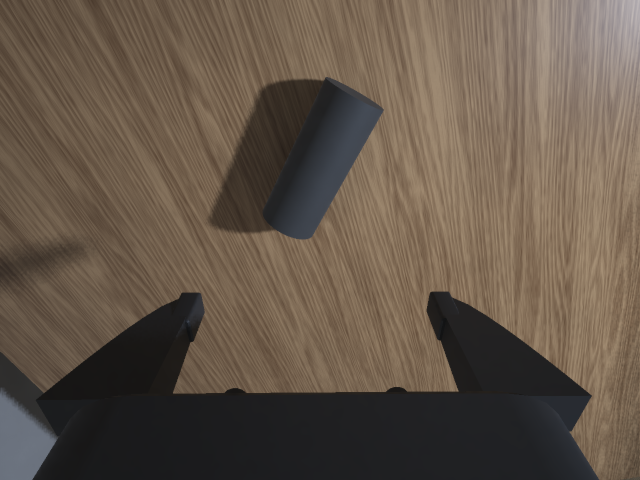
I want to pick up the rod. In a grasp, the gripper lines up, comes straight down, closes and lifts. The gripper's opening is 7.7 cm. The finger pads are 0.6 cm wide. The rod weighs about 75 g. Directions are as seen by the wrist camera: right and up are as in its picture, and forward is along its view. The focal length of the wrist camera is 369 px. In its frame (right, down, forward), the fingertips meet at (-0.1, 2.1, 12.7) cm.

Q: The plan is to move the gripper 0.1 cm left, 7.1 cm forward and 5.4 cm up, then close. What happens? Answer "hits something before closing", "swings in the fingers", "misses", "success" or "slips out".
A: misses
